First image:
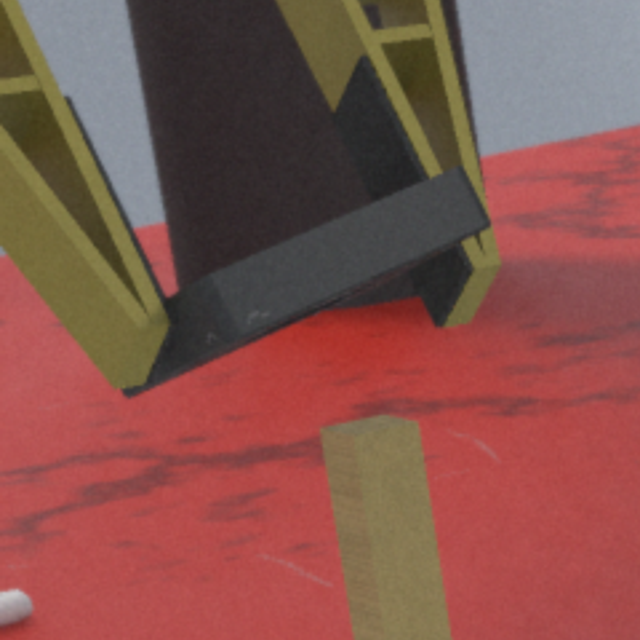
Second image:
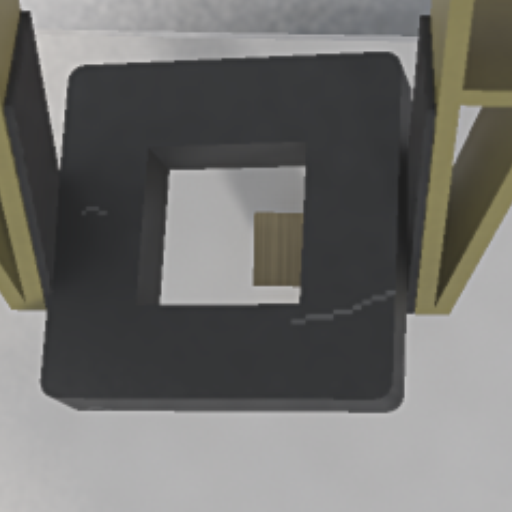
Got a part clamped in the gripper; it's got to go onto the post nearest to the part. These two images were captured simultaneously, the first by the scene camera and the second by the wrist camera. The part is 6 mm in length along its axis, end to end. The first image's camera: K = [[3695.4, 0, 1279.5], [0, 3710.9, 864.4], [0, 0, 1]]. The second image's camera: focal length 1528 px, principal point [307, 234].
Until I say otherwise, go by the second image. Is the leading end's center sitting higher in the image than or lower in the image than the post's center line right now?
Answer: Higher
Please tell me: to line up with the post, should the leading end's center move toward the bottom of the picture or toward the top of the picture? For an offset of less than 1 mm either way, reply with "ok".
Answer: ok
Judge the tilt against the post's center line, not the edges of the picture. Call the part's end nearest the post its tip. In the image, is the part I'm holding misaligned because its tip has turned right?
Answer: Yes
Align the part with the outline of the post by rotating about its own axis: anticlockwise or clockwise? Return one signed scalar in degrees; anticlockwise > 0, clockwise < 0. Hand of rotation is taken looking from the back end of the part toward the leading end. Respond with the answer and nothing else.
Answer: -0.5
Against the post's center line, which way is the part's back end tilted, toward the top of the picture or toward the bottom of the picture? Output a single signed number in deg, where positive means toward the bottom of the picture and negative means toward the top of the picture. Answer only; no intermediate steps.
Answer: -16.4
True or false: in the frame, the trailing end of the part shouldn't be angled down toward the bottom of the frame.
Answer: False
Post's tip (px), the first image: [368, 425]
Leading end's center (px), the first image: [308, 313]
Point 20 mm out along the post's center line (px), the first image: [335, 211]
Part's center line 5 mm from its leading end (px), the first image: [282, 264]
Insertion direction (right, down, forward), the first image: [0.08, 0.95, 0.31]
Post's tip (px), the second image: [290, 249]
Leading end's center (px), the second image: [240, 243]
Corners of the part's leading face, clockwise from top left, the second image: [93, 91], [413, 78], [404, 413], [65, 411]
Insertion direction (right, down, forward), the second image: [0.01, 0.00, 1.00]
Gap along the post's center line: 11.1 mm
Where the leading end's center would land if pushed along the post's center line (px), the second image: [246, 242]
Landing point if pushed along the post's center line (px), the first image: [327, 432]
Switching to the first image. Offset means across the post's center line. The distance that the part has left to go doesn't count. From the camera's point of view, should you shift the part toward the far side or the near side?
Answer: The far side
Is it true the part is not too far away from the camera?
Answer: Yes
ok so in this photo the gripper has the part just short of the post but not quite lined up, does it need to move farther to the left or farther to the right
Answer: farther to the right
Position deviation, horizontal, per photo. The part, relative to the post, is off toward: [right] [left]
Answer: Left
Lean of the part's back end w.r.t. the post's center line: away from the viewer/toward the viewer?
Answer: Away
